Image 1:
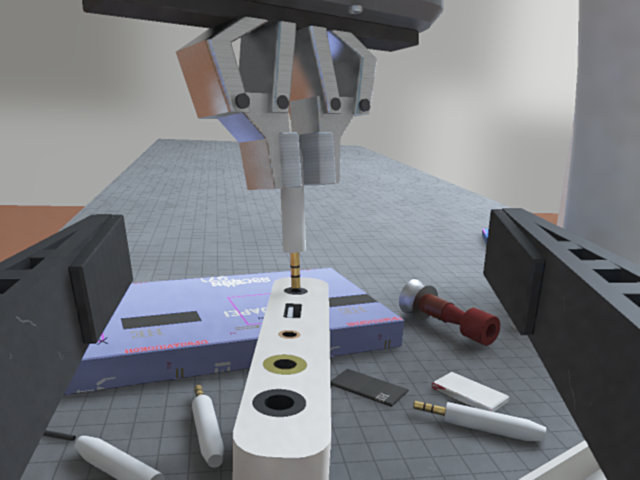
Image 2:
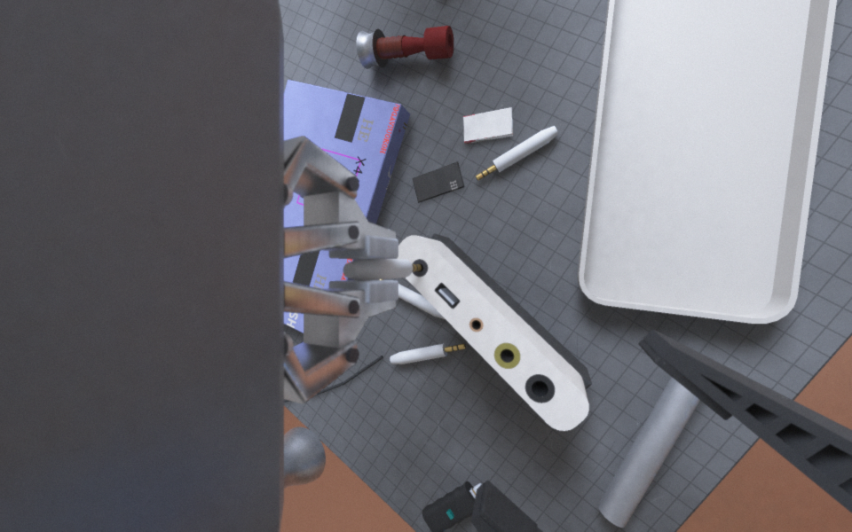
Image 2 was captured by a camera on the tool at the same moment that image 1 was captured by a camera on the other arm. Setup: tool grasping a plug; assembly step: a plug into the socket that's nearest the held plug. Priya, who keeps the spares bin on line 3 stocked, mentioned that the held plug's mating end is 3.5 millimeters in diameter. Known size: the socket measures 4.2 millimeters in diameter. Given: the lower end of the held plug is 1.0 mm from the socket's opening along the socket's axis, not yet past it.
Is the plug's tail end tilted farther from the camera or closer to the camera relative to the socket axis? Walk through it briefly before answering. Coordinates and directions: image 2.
If it were straight, the plug would be seen about 22° from end-on
It's seen about 27° from end-on
Its tail end leans 27 - 22 = 5° farther from the camera, so its tip points closer to the camera
=> farther

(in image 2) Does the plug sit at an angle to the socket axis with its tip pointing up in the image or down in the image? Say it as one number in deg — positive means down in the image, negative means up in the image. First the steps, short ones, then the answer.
Tip at (418, 267)
50 mm back along its center line: (355, 270)
If it were straight, that would be at (366, 267)
The difference has a component of 3.3 px down in the image
At about 2.8 px/mm, that's 3.3 / 2.8 = 1.2 mm
Its tail end leans asin(1.2 / 50) = 1° that way, so its tip points up in the image
=> -1

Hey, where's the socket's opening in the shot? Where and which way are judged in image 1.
(295, 290)

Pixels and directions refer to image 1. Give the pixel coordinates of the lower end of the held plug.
(296, 288)

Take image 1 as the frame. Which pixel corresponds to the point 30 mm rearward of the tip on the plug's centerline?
(292, 205)

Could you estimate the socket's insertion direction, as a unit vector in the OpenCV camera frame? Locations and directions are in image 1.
[-0.05, 0.97, 0.25]

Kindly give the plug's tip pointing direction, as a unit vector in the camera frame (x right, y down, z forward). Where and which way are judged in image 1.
[0.03, 0.98, 0.20]

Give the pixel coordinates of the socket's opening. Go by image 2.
(419, 268)

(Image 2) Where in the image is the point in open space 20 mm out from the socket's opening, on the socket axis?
(402, 267)

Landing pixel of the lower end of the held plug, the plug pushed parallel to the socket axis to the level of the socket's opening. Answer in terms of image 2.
(419, 267)

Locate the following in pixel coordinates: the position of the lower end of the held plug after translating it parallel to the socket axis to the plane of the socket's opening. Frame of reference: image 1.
(295, 290)
